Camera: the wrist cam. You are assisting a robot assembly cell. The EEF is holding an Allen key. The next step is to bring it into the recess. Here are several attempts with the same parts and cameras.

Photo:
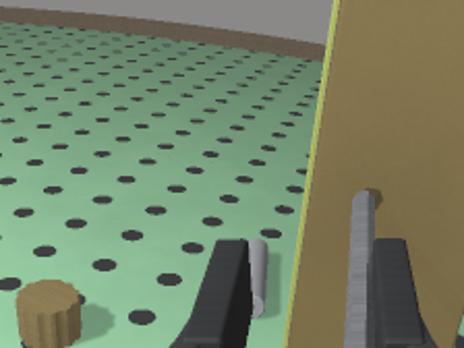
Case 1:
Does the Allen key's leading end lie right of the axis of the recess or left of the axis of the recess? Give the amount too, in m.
Left, 0.0017 m
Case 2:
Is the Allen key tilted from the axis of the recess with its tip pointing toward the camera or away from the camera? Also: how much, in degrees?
Toward, 4°
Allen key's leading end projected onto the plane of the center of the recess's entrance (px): [363, 197]

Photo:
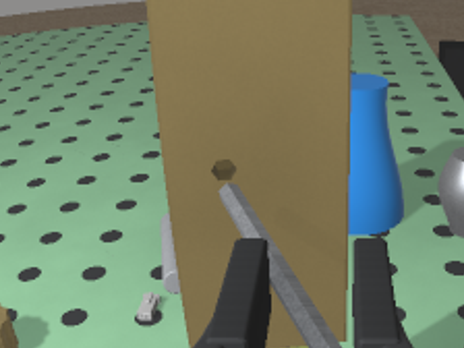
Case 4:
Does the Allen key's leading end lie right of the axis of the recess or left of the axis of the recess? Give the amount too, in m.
Right, 0.0006 m
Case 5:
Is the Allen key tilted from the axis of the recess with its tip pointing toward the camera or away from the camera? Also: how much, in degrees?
Toward, 7°
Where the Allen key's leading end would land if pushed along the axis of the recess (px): [227, 181]

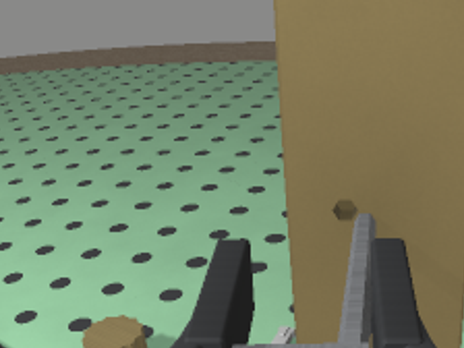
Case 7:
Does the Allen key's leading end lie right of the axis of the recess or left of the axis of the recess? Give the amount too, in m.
Right, 0.0047 m
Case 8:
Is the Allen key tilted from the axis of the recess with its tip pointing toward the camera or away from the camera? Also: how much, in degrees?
Away, 6°
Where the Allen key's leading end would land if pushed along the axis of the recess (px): [365, 221]
